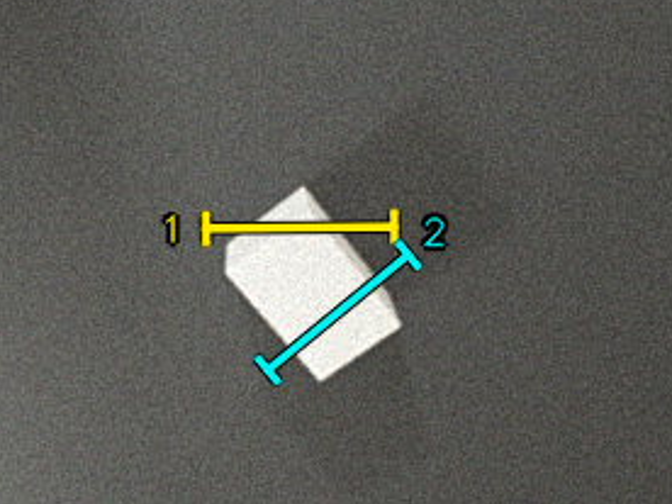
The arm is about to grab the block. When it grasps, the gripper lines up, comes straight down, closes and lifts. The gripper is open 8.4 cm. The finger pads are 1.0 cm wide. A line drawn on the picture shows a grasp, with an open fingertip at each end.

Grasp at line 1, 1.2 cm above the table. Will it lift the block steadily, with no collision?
No.
